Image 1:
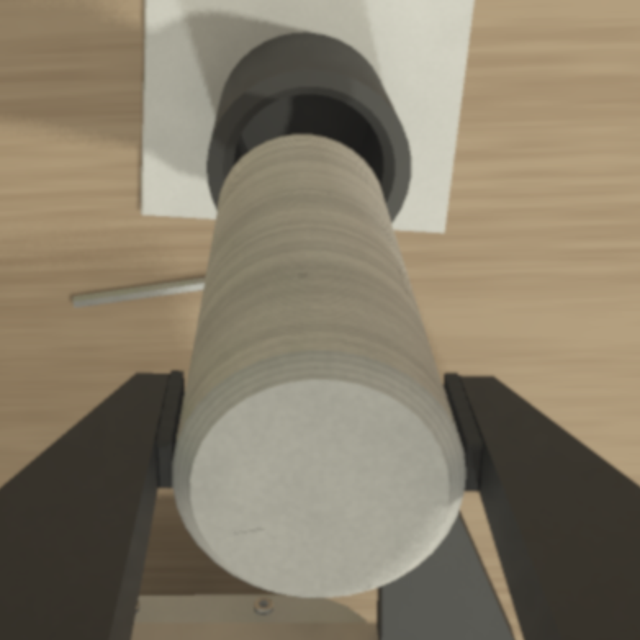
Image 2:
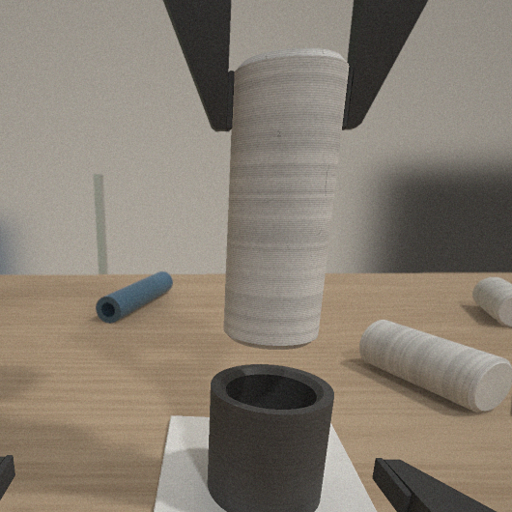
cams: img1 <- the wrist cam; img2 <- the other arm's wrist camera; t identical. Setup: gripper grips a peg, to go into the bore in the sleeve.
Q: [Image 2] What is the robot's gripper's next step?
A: Shift the peg 2 mm right and 2 mm away from the camera. Then slide it straight in.
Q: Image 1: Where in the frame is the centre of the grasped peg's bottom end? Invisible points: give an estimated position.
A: (300, 210)
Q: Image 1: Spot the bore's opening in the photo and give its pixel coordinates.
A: (308, 170)
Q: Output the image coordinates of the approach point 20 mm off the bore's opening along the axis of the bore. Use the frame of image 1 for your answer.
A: (312, 206)
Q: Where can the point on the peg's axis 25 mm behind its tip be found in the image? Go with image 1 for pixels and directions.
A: (304, 269)
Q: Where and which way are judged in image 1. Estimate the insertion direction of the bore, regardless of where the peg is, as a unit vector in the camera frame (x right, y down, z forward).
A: [0.02, -0.30, 0.95]
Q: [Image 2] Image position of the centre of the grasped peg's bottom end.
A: (269, 336)
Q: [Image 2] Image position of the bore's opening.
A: (270, 386)
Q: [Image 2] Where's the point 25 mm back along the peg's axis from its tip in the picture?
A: (275, 258)
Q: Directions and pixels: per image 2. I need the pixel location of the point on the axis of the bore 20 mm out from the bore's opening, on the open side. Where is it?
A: (275, 330)
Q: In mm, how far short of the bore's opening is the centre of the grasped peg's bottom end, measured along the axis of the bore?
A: 18 mm
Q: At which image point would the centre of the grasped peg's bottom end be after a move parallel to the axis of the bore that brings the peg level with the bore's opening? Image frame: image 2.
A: (265, 387)
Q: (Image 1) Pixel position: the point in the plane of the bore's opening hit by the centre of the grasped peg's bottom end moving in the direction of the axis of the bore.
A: (298, 176)
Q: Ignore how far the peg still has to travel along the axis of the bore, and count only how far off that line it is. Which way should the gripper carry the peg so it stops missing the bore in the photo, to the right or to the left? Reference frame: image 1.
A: It should carry it to the right.
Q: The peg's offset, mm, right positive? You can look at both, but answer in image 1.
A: -2 mm
